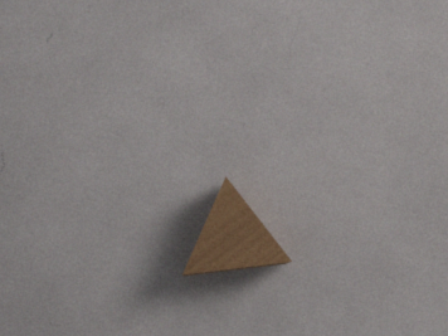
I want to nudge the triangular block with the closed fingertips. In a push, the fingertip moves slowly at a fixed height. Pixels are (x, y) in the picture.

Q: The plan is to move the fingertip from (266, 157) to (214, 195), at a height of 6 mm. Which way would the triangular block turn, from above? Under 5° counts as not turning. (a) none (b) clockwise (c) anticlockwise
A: c
